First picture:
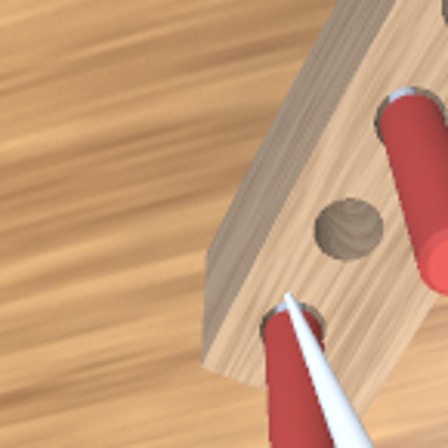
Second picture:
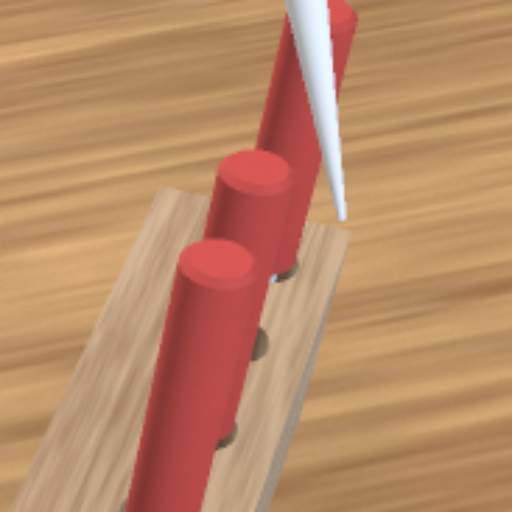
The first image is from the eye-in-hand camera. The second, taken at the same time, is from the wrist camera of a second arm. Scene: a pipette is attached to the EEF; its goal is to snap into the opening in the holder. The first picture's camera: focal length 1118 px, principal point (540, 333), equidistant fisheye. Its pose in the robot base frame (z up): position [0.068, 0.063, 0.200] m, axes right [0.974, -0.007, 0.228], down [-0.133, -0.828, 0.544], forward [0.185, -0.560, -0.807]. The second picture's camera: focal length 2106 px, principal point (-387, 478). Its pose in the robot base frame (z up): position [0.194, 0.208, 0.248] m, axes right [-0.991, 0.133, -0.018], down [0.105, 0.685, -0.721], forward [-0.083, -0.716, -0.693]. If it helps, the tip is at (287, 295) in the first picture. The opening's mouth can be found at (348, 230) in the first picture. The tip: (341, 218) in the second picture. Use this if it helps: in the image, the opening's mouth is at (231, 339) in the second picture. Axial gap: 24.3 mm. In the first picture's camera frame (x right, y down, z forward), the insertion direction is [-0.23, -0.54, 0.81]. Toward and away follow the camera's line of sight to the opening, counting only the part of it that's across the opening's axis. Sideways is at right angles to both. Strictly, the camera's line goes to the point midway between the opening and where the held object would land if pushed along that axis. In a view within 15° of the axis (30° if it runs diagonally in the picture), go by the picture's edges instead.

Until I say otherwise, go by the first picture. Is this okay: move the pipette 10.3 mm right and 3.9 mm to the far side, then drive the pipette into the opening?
Not yet. Swing the pipette's back end 13.7 degrees left and 19.6 degrees to the near side, pivoting on its tip. Then make that move, and push it straight in.
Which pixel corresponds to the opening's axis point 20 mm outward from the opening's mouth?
(359, 293)
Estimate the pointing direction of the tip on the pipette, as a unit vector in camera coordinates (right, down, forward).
[-0.44, -0.74, 0.51]
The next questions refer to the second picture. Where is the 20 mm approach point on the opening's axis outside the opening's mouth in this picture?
(256, 233)
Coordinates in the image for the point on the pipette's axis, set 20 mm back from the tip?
(320, 87)
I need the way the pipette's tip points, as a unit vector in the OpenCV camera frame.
[0.29, 0.86, 0.42]
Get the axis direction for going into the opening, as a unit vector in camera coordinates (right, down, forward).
[0.02, 0.72, 0.69]
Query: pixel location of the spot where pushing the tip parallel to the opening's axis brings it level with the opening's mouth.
(306, 348)
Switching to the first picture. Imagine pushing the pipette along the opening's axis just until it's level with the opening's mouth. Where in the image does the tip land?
(282, 216)
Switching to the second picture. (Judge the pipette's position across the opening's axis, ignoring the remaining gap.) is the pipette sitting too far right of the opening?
yes
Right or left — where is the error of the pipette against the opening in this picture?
Right
